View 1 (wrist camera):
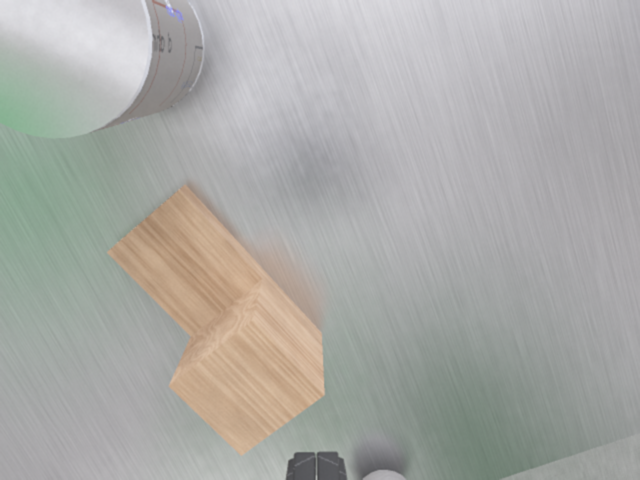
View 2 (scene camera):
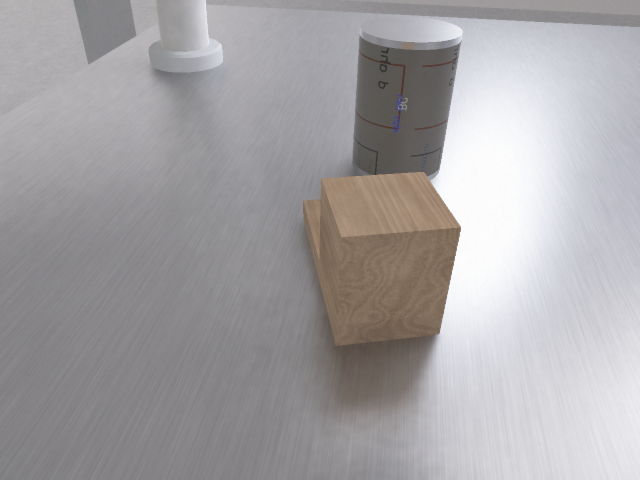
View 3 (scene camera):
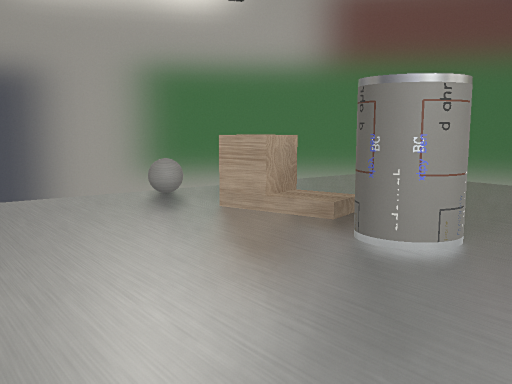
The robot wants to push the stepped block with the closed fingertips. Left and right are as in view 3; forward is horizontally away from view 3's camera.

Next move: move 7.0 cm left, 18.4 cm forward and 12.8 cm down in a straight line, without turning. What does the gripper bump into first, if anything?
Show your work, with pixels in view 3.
Path of the gripper's tip: (236, 0) to (186, 144)
Height above the table: 18.4 cm to 5.6 cm
Nothing is in the way.
Answer: Nothing
